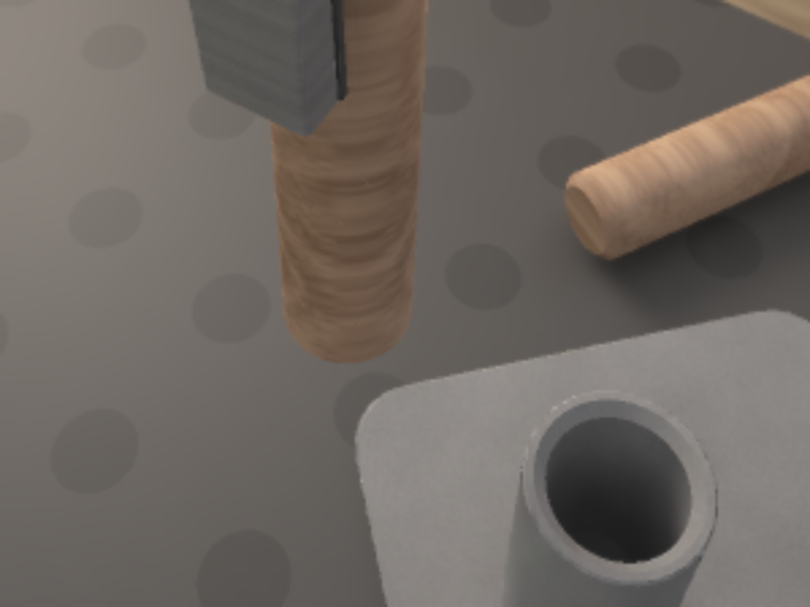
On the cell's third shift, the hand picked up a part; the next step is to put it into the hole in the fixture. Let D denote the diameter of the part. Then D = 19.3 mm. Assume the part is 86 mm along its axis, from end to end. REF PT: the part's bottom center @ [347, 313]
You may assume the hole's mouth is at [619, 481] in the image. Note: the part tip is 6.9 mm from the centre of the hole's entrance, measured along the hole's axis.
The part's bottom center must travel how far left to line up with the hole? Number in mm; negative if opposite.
-41.8
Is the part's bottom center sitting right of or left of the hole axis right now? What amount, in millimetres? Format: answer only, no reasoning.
Left, 41.8 mm
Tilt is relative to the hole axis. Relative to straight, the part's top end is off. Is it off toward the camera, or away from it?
away
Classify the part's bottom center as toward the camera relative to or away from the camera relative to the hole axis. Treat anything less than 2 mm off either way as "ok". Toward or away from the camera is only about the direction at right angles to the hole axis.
Away
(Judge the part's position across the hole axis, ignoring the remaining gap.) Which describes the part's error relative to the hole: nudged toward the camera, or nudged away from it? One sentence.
It's nudged away from the camera.
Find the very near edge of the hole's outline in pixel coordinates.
[618, 556]
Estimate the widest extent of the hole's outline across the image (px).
157 px
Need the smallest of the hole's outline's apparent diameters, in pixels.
135 px
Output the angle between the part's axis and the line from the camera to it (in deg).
34 degrees
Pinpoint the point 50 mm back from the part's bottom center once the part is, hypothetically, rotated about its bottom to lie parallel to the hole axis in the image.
[338, 91]
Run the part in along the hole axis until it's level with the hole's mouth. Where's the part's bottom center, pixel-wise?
[348, 337]
